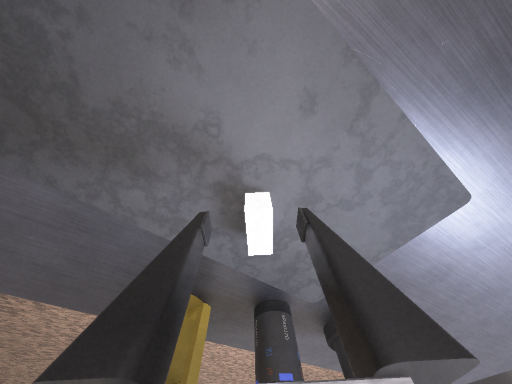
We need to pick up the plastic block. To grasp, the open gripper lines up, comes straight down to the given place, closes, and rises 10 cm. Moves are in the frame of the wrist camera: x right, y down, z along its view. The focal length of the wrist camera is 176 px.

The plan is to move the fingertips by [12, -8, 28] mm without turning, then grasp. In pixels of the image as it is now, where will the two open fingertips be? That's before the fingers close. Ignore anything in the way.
[233, 206] and [303, 203]

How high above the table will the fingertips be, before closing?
16 mm

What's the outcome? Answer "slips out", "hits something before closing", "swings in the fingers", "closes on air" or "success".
success

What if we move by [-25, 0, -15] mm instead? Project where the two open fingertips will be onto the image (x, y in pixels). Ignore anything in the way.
[162, 224] and [261, 220]

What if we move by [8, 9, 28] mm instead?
[228, 225] and [298, 222]

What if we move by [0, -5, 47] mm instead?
[223, 207] and [285, 205]

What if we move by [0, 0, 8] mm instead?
[213, 218] and [294, 215]

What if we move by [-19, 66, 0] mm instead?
[183, 315] and [270, 310]

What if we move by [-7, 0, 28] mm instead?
[210, 215] and [280, 212]
